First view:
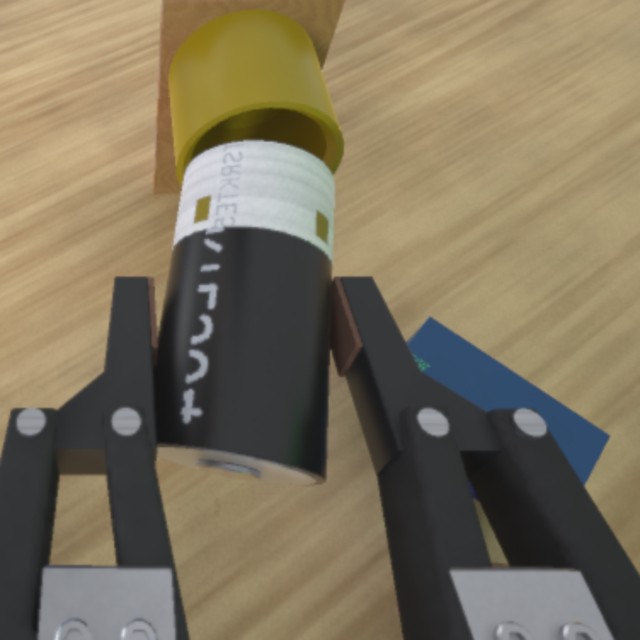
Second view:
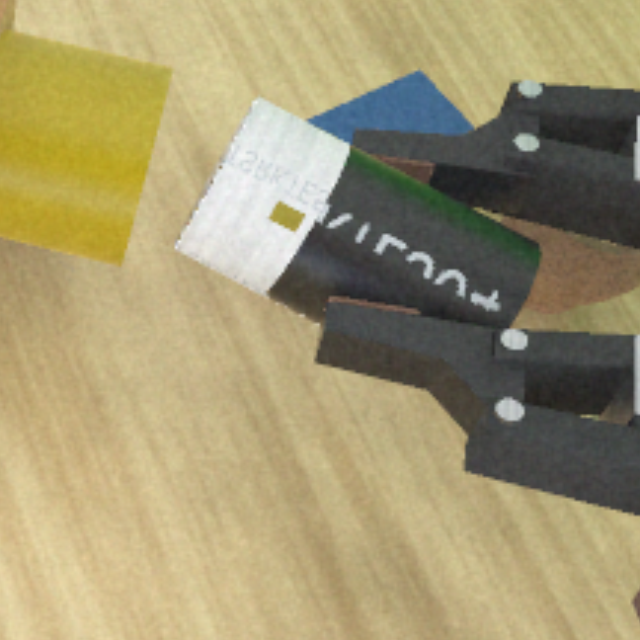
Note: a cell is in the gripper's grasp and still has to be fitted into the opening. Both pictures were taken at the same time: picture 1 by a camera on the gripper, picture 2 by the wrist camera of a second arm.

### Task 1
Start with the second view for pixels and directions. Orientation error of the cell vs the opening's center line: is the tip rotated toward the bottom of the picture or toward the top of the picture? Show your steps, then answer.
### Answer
Tip at (213, 173)
50 mm back along its center line: (439, 291)
If it were straight, that would be at (465, 232)
The difference has a component of 63.6 px toward the bottom of the picture
At about 5.28 px/mm, that's 63.6 / 5.28 = 12.0 mm
Its back end leans asin(12.0 / 50) = 14° that way, so its tip points toward the top of the picture
Answer: Up

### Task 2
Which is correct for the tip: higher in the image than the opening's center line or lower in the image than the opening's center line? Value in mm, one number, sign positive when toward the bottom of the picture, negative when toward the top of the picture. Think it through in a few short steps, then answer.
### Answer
Tip at (213, 173), opening at (147, 169)
Gap along the axis ≈ 12.8 mm
Pushed straight in, it lands at (150, 158)
Its miss has a component of 11.6 px toward the top of the picture
Scale that way ≈ 5.11 px/mm
Offset = 11.6 / 5.11 = 2.3 mm
Answer: -2.3

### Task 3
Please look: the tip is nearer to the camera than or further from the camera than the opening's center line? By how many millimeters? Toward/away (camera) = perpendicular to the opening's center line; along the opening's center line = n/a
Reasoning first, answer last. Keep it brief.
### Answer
The second view: tip at (213, 173), opening at (147, 169)
The first view: tip at (256, 184), opening at (258, 164)
Let g be the gap along the axis, d the offset away from the second view's camera, and s the offset downward in the second view
s ≈ -2.3 mm
In the second view it looks 12.9 mm out along the axis: 1.0 g - 0.01 d = 12.9
In the first view it looks 4.3 mm out along the axis: 0.75 g + 0.6 d + 0.27 s = 4.3
Solving: g = 12.8 mm, d = -7.8 mm
Answer: Nearer, 7.8 mm
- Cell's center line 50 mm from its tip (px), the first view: (235, 405)
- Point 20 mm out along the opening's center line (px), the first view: (270, 229)
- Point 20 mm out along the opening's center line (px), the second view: (242, 192)
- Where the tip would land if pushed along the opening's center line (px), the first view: (248, 144)

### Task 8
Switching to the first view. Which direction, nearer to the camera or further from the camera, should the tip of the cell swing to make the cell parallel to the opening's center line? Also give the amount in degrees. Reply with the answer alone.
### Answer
Further, 5 deg

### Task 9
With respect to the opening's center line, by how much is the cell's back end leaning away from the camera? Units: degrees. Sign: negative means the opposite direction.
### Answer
5
